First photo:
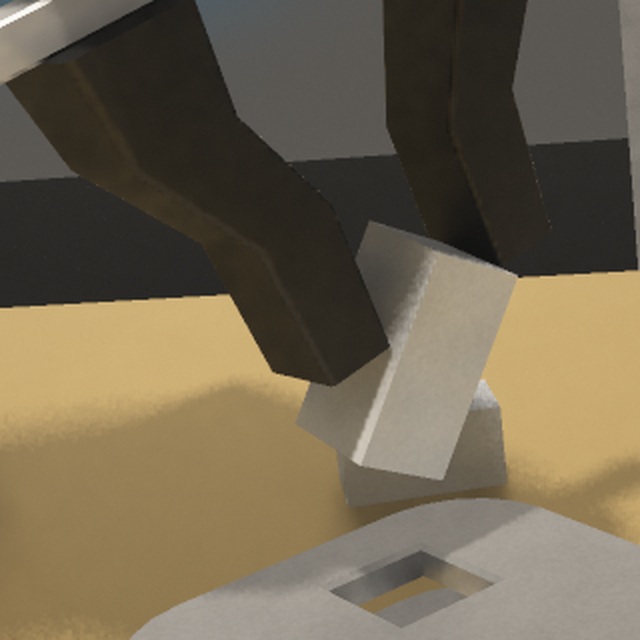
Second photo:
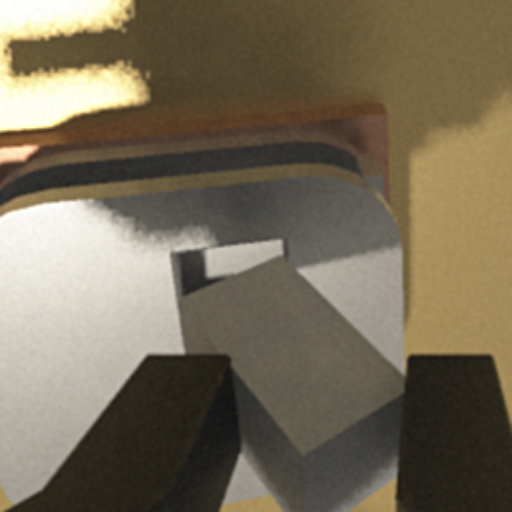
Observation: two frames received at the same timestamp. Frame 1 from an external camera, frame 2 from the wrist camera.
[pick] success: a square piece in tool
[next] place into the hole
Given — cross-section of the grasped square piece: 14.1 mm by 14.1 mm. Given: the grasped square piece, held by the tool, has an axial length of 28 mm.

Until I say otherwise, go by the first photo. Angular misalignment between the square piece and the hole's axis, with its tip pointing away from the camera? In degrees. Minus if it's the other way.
-10
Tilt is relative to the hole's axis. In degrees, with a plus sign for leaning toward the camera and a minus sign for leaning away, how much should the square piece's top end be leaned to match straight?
+10°
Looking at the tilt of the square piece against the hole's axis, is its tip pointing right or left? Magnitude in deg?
Left, 26°
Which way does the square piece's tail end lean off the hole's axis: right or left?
Right
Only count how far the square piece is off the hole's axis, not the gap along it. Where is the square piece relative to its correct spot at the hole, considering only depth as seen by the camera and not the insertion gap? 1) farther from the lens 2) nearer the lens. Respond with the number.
1
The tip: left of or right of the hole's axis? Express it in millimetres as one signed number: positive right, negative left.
-3.6
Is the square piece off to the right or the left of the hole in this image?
The left
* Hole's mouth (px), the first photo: (411, 582)
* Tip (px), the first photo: (368, 452)
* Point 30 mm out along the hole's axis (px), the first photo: (387, 356)
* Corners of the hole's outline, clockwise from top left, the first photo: (326, 586), (420, 545), (497, 579), (402, 624)
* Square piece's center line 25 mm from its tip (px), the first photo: (436, 266)
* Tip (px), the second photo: (234, 317)
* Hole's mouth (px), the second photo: (234, 292)
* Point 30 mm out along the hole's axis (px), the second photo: (239, 438)
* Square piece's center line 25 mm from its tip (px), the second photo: (346, 447)
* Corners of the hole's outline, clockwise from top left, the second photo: (174, 255), (282, 242), (289, 325), (187, 341)
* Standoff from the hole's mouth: 15.7 mm
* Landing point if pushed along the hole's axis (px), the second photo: (233, 253)
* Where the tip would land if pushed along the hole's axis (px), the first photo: (381, 566)
